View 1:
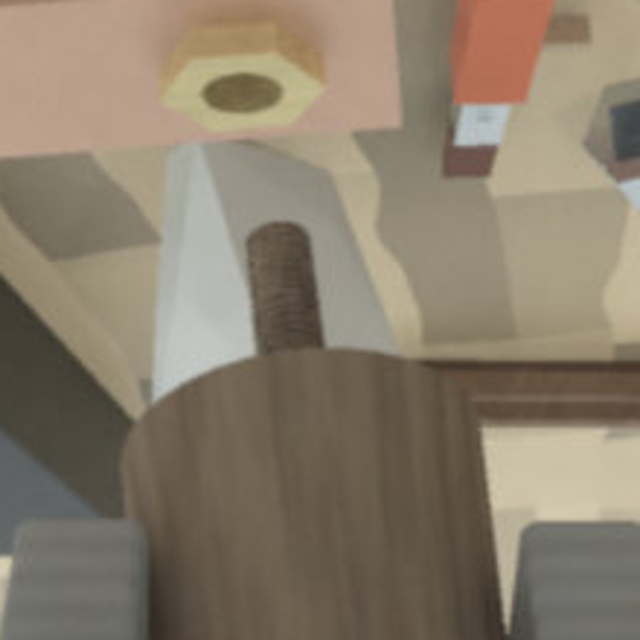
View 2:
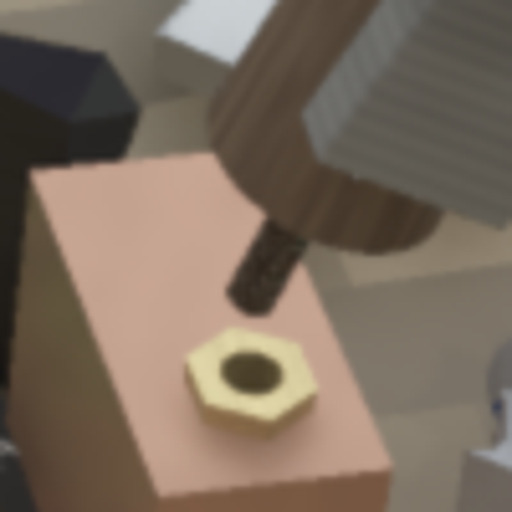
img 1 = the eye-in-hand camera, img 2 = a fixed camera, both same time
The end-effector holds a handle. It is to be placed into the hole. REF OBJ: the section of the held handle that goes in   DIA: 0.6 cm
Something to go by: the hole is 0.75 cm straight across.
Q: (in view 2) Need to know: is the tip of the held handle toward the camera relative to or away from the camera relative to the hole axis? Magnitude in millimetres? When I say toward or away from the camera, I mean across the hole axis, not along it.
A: 3 mm toward
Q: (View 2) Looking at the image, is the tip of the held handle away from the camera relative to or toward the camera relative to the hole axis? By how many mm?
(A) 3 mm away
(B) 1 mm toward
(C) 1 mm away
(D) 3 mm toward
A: D
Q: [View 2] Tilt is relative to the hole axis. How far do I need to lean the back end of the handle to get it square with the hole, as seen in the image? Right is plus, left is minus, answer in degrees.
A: -16°
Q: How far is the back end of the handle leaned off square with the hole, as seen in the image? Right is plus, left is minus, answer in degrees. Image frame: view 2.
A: 16°
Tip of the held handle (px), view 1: (277,240)
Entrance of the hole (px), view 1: (242,93)
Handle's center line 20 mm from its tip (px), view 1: (299,431)
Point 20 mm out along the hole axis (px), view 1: (247,298)
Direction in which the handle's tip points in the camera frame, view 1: [-0.09, -0.70, 0.70]
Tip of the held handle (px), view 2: (248,300)
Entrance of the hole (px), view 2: (251,373)
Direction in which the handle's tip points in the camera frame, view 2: [-0.32, 0.78, 0.54]
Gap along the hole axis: 14 mm
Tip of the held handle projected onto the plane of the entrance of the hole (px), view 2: (237,390)
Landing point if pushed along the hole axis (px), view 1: (272,105)
